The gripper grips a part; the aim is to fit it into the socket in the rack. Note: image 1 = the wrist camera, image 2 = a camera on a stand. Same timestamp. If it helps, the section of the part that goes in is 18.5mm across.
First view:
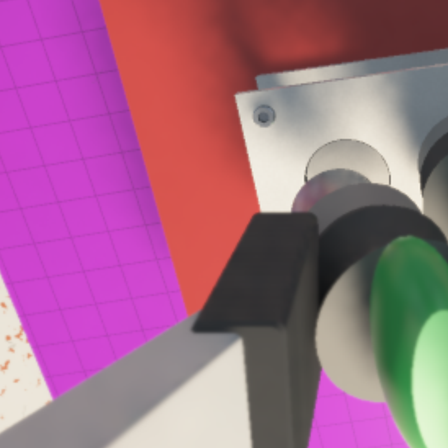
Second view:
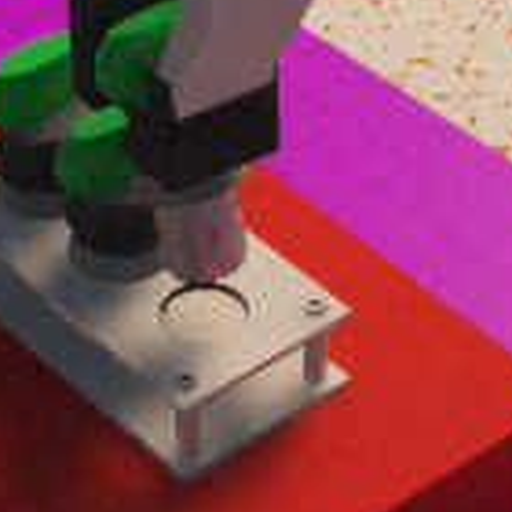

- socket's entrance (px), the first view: [347, 180]
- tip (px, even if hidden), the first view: [333, 208]
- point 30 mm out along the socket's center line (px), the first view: [335, 240]
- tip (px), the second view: [208, 266]
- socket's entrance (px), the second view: [203, 311]
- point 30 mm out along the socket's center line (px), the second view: [200, 206]
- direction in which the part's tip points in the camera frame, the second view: [0.23, 0.83, 0.50]
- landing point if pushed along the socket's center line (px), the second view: [210, 315]
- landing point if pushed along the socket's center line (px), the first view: [339, 182]
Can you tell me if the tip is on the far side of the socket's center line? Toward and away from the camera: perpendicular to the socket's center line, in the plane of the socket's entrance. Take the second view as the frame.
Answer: no
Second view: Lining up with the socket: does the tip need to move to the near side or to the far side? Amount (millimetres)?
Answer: far side, 1.2 mm
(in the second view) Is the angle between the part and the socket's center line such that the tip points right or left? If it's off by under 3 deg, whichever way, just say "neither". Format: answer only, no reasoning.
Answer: right
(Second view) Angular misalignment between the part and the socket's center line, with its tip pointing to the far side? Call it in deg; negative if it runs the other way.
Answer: -16
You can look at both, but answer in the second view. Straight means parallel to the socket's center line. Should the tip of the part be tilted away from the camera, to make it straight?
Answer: Yes
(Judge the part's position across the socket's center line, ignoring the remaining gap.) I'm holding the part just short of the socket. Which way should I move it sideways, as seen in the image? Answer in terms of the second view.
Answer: Left.
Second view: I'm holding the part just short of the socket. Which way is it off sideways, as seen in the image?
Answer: Right.
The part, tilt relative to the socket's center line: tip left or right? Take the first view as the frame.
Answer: left
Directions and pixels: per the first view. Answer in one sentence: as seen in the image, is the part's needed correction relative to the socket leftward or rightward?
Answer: Its needed correction is rightward.
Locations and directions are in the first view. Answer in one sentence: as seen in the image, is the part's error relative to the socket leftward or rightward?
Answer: Its error is leftward.
